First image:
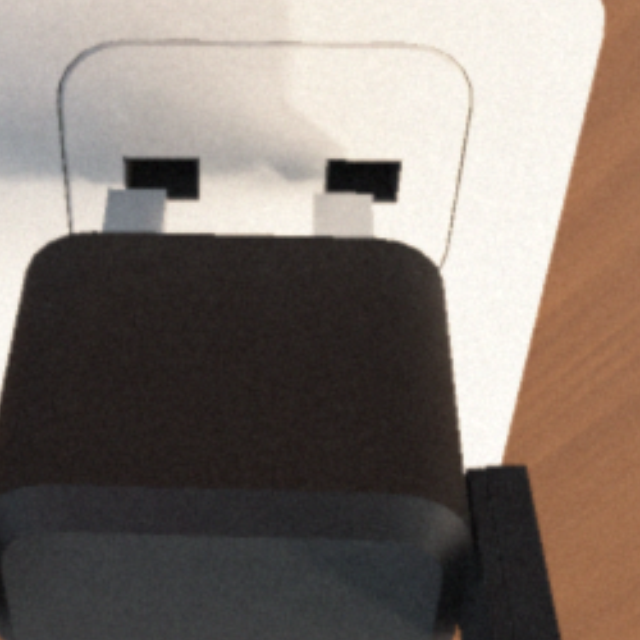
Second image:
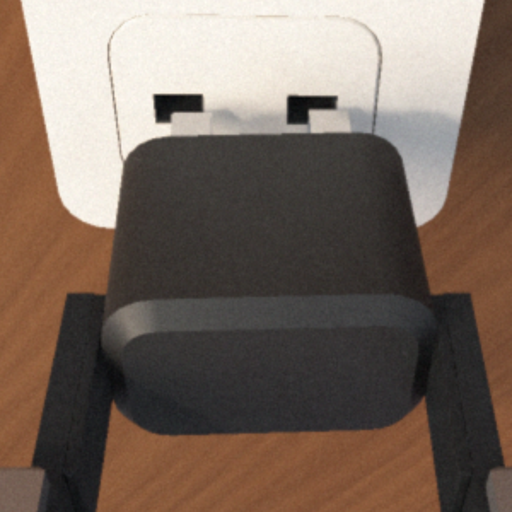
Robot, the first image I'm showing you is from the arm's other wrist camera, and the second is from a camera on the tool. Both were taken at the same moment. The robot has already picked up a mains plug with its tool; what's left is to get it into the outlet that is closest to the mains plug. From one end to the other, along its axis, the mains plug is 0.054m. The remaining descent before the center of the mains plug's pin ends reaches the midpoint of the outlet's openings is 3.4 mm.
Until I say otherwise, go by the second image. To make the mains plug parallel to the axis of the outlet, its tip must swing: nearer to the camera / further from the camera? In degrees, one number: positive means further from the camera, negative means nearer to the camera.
0

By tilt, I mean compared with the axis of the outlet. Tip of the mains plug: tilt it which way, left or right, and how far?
2° to the right

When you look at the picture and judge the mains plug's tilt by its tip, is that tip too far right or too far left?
The tip is too far left.

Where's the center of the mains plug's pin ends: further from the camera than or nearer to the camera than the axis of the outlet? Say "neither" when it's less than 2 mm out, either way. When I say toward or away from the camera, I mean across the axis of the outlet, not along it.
neither

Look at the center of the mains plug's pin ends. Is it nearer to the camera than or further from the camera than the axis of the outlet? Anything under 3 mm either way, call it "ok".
ok
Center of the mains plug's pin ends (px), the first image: [239, 203]
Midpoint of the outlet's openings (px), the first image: [262, 180]
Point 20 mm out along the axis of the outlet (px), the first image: [265, 304]
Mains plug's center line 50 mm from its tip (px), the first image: [222, 576]
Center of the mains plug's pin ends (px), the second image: [260, 119]
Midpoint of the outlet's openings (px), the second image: [245, 109]
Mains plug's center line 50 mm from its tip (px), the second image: [269, 359]
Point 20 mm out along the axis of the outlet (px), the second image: [242, 187]
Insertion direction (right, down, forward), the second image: [0.00, -0.70, 0.71]
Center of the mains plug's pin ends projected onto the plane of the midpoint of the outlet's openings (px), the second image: [260, 107]
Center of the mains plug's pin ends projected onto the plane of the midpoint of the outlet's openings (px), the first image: [239, 183]

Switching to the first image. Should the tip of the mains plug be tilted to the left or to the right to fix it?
The tip should be tilted to the left.

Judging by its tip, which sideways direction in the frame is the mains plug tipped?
Right
